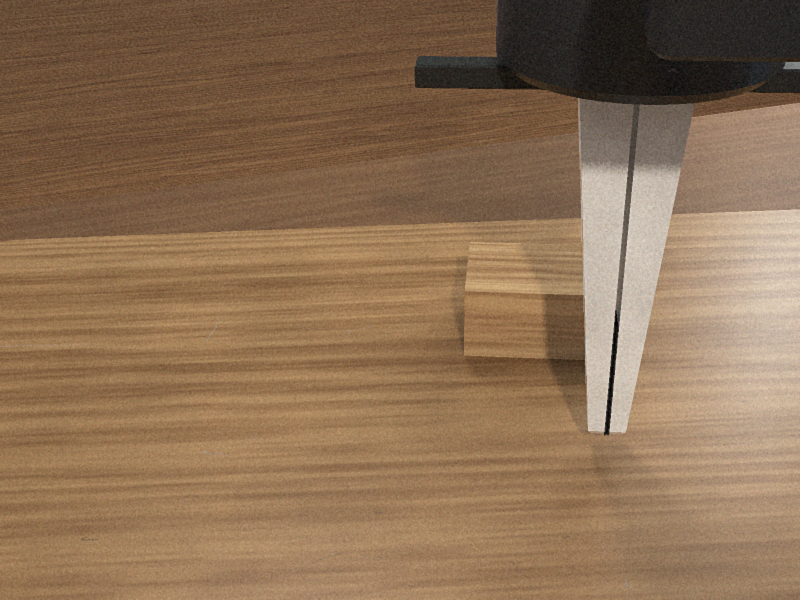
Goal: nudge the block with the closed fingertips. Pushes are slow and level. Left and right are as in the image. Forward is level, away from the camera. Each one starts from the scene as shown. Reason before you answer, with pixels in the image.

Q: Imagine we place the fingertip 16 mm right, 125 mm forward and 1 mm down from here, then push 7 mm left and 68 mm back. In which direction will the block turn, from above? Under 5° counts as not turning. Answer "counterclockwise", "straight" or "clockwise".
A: Center of mass: [537, 299]
Path: [595, 241] to [605, 329]
Looking along the push, its line passes 23 mm left of the center of mass.
Pushing on the left turns it clockwise.
Answer: clockwise

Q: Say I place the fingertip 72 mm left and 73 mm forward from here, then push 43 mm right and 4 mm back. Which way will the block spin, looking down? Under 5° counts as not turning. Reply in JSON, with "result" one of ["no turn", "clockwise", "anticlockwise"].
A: Center of mass: [537, 299]
Path: [366, 307] to [489, 311]
Looking along the push, its line passes 1 mm right of the center of mass.
That leaves almost no lever to turn it.
Answer: {"result": "no turn"}

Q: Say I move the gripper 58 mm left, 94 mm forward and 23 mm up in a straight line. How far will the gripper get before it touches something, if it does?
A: Path of the gripper's tip: [605, 425] to [405, 224]
Height above the table: 7 mm to 30 mm
After 55 mm, a finger hits the block at [517, 292].
Answer: About 55 mm
